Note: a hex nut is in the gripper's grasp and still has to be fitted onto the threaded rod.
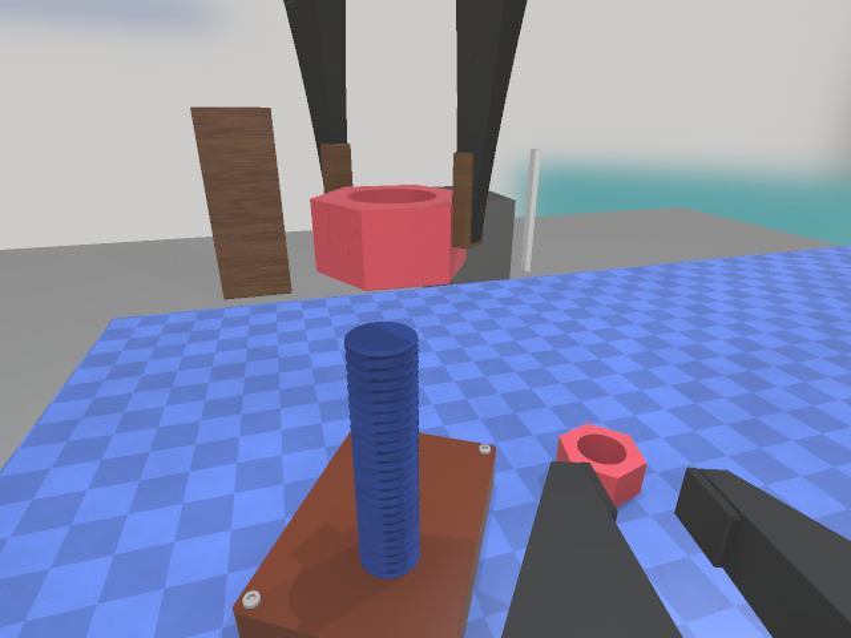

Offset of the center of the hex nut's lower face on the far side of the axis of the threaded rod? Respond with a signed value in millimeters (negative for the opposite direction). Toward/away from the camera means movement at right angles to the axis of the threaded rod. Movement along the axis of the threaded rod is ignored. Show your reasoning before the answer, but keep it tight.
Leading end at (393, 266), threaded rod at (381, 335)
Gap along the axis ≈ 22.6 mm
Pushed straight on, it lands at (395, 335)
Its miss has a component of 0.9 px toward the camera
Scale that way ≈ 1.38 px/mm
Offset = 0.9 / 1.38 = 0.7 mm
So: -0.7
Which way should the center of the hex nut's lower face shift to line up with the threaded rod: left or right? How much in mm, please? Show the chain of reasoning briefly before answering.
Leading end at (393, 266), threaded rod at (381, 335)
Gap along the axis ≈ 22.6 mm
Pushed straight on, it lands at (395, 335)
Its miss has a component of 14.2 px right
Scale that way ≈ 3.21 px/mm
Offset = 14.2 / 3.21 = 4.4 mm
So: Left, 4.4 mm
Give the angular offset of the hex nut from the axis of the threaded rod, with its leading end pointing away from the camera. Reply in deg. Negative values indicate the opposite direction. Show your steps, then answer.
Leading end at (393, 266)
20 mm back along its center line: (392, 197)
If it were straight, that would be at (392, 197)
The difference has a component of 0.0 px away from the camera
At about 0.61 px/mm, that's 0.0 / 0.61 = 0.0 mm
Its back end leans asin(0.0 / 20) = 0° that way
So: 0
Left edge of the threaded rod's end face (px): (346, 336)
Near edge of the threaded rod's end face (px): (381, 351)
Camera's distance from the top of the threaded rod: 15.2 cm
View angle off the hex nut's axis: 73°
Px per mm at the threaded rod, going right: 3.2
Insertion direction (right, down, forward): [0.00, 0.92, 0.40]
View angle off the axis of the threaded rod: 65°
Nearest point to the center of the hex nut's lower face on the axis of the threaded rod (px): (378, 266)
